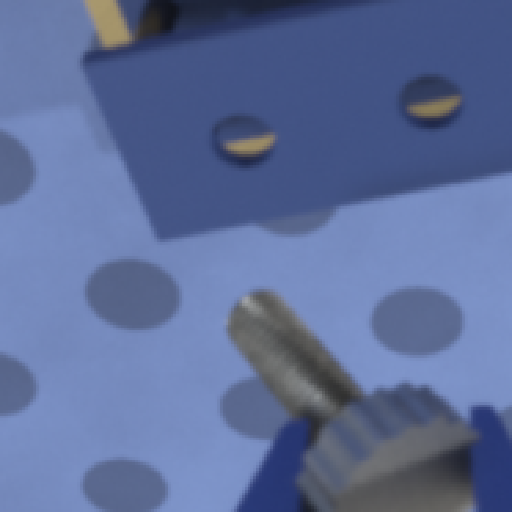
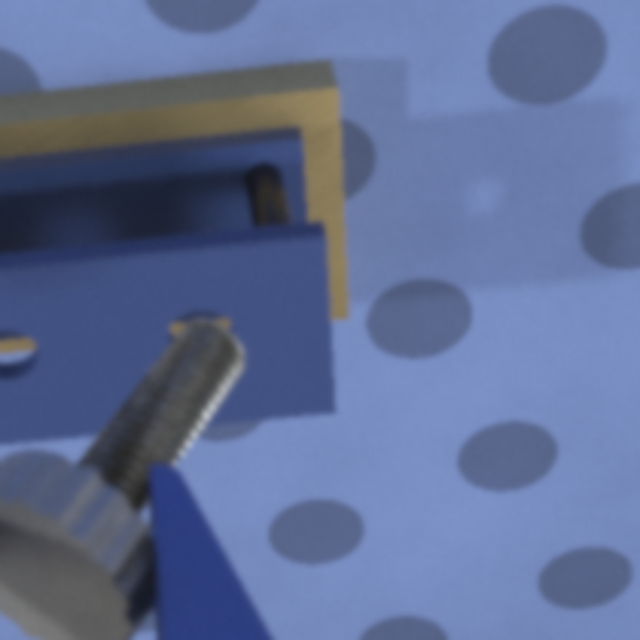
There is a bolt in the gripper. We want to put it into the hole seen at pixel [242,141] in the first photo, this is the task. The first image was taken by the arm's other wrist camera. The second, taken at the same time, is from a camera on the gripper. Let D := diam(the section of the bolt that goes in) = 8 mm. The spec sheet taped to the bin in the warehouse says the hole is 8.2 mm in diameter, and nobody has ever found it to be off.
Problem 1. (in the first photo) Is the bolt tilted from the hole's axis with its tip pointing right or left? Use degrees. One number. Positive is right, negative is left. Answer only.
-30
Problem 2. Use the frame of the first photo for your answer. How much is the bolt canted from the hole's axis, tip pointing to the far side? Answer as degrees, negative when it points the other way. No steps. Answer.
11
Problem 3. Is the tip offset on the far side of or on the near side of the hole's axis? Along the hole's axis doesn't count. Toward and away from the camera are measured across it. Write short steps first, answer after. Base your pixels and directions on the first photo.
The first photo: tip at (254, 316), hole at (242, 141)
The second photo: tip at (214, 346), hole at (201, 335)
Let g be the gap along the axis, d the offset away from the first photo's camera, and s the offset to the right in the first photo
s ≈ 4.4 mm
In the first photo it looks 20.4 mm out along the axis: 0.6 g + 0.8 d - 0.02 s = 20.4
In the second photo it looks 1.3 mm out along the axis: 0.68 g - 0.67 d - 0.29 s = 1.3
Solving: g = 16.7 mm, d = 13.1 mm
Answer: Far side
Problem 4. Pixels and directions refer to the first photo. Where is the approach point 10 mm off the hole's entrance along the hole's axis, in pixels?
(234, 191)
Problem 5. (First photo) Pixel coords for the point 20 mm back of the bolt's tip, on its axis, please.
(336, 415)
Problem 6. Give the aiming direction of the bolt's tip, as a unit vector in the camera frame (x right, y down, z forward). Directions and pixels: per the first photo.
[-0.53, -0.35, 0.78]
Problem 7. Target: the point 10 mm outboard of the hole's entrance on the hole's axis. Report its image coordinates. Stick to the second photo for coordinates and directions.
(208, 395)
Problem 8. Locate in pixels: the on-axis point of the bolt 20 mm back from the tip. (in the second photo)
(120, 472)
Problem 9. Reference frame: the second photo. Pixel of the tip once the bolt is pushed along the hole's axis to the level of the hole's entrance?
(201, 247)
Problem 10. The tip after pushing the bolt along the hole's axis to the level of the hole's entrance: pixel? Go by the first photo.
(265, 225)
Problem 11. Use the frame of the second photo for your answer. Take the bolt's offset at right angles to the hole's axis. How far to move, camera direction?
13.8 mm away from the camera.
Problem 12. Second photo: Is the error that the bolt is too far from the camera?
No
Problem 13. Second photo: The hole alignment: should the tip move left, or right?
Left
